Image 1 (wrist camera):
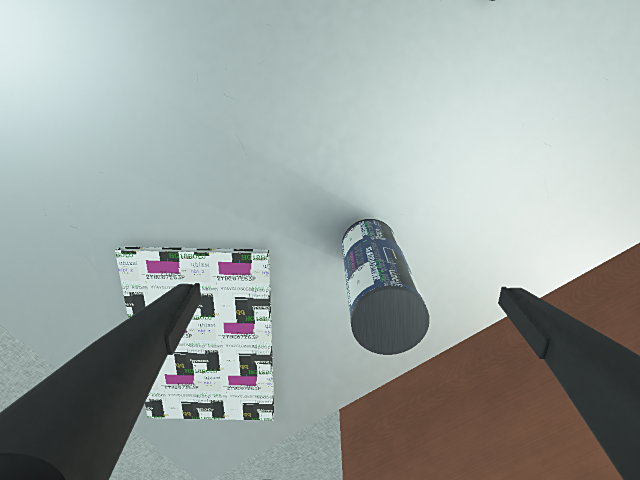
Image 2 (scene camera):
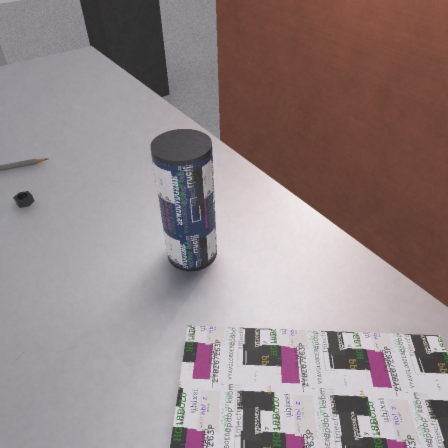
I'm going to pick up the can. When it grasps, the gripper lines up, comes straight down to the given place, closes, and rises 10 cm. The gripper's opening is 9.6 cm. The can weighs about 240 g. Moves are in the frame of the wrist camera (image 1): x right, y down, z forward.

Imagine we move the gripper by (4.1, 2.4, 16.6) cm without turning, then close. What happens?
It's held firmly, and lifts cleanly.

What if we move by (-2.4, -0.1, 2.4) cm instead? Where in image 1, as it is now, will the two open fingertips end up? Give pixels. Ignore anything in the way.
(157, 279) and (408, 282)

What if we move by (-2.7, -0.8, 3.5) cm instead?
(160, 259) and (394, 262)

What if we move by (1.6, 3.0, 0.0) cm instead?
(249, 383) and (548, 386)

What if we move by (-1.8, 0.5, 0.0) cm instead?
(144, 305) and (442, 309)

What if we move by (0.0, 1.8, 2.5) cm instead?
(219, 330) and (470, 333)

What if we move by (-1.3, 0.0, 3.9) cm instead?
(198, 279) and (428, 282)

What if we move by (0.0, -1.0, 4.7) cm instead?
(232, 255) and (451, 257)

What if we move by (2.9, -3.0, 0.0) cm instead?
(290, 198) and (588, 201)
